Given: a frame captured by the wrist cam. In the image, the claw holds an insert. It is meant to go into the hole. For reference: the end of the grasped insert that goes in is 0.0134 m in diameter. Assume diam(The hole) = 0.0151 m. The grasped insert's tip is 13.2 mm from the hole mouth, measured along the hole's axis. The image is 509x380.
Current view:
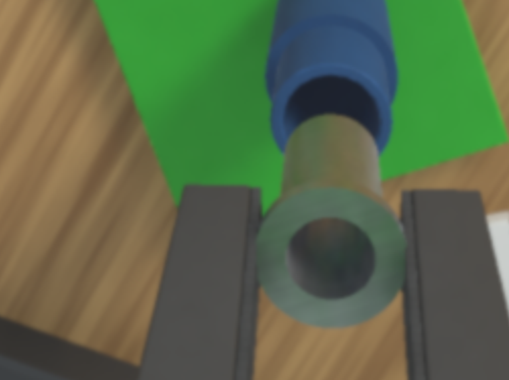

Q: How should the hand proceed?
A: It's lined up and straight, so guide it straight in.

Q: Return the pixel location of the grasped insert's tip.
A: (331, 159)

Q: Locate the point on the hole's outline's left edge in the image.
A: (283, 121)

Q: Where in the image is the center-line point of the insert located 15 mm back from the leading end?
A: (330, 215)

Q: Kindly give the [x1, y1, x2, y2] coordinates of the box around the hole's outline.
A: [283, 76, 379, 166]

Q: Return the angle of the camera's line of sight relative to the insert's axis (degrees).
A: 27.1

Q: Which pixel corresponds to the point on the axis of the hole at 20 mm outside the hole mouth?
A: (330, 186)

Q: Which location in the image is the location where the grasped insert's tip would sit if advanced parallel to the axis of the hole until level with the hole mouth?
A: (331, 118)

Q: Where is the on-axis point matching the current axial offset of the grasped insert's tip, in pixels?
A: (330, 162)
